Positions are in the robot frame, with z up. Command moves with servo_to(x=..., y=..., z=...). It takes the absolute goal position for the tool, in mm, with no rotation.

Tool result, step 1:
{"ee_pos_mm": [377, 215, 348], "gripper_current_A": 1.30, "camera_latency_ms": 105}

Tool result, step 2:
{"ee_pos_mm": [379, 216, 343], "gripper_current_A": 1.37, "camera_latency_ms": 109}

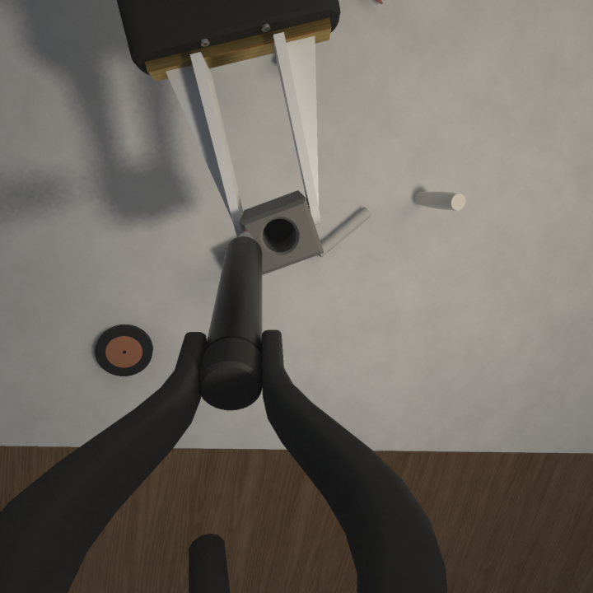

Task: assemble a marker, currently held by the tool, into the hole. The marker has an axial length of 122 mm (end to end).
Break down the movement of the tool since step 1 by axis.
[2, 1, -5]
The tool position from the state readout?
[379, 216, 343]
